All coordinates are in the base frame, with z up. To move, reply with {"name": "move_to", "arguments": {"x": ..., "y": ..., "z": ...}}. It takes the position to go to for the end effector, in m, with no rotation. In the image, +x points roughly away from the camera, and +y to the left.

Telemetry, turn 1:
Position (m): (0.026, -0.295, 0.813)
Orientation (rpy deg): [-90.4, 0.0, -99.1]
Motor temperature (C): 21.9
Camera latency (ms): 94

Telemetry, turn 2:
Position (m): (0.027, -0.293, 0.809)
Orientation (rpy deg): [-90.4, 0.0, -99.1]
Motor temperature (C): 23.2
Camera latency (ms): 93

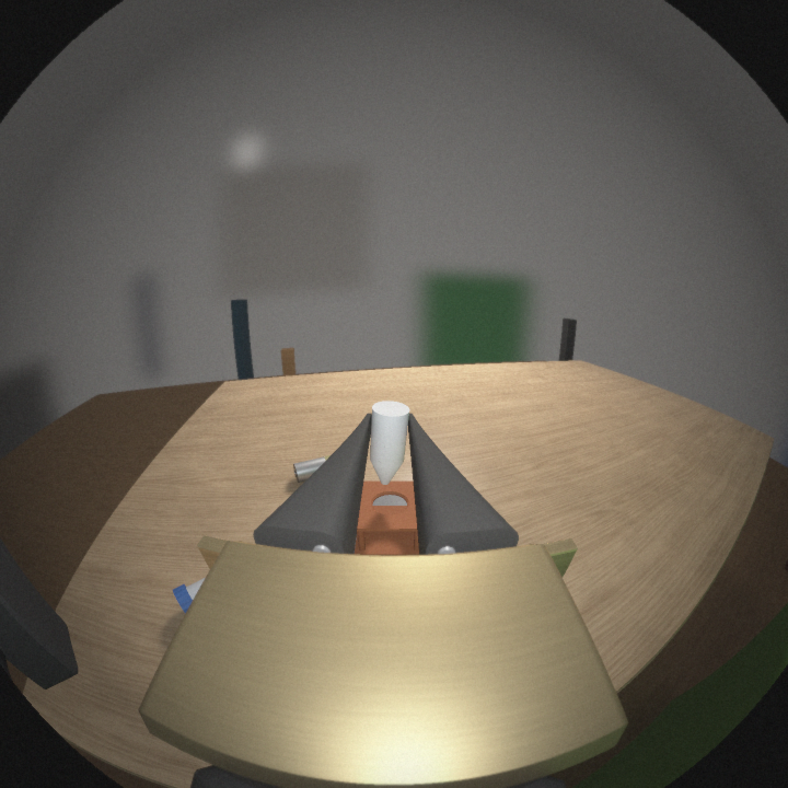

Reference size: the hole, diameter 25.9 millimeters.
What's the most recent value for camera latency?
93 ms
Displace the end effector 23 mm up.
{"name": "move_to", "arguments": {"x": 0.027, "y": -0.293, "z": 0.832}}
